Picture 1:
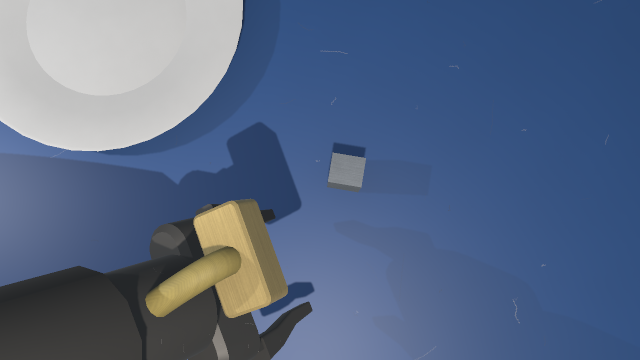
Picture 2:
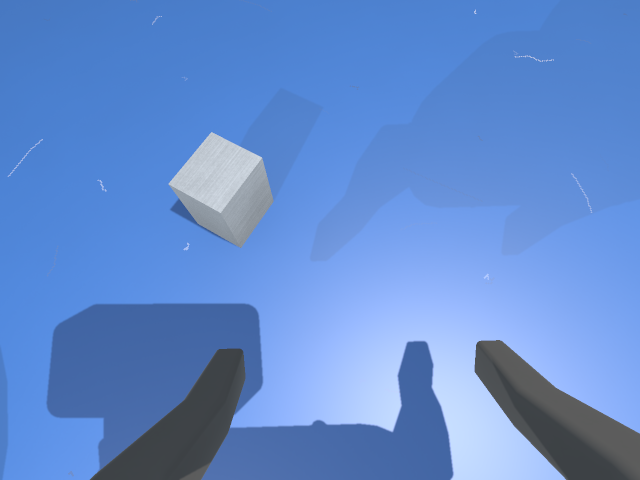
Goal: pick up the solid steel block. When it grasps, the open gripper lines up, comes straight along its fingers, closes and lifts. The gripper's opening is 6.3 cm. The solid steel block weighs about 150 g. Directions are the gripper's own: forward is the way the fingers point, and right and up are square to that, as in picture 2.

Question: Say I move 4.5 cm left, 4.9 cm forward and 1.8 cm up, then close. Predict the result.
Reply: The fingers miss it, and close on air.

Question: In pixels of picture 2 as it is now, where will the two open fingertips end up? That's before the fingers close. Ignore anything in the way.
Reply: (150, 257) and (312, 252)

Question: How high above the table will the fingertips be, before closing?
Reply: 0.9 cm
